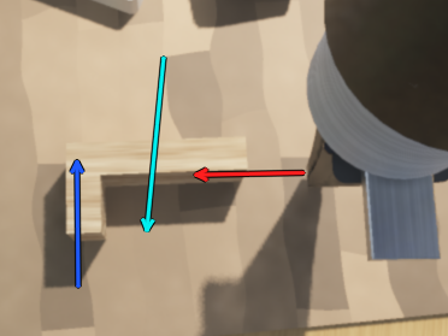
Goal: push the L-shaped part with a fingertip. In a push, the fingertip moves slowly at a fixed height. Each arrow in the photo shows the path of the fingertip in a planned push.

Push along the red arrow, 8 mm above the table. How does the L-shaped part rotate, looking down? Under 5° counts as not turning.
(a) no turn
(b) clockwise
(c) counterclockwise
a
